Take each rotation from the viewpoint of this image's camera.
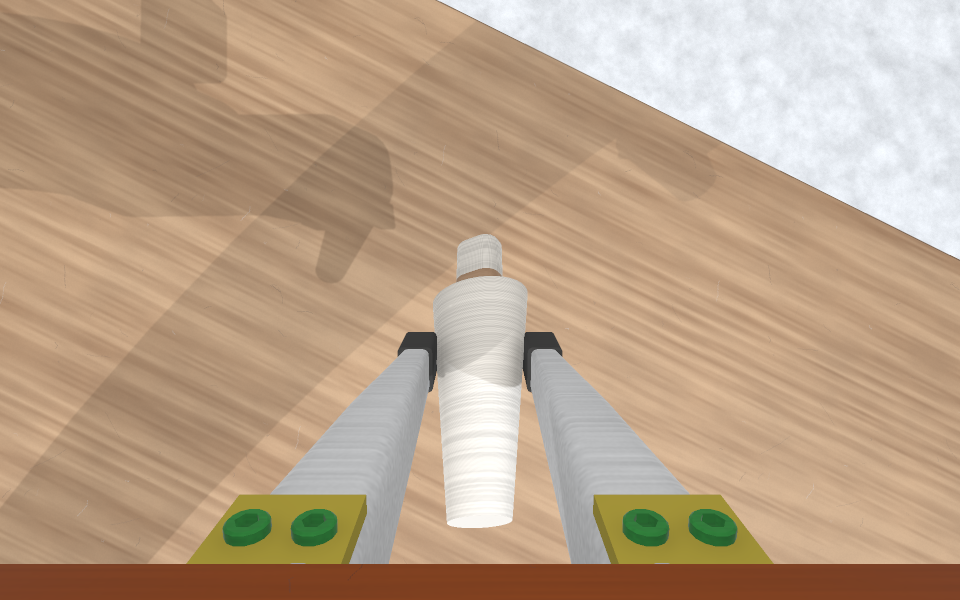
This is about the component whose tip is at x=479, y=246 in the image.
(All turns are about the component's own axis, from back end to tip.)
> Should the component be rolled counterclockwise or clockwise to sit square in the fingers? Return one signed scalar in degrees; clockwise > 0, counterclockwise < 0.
29
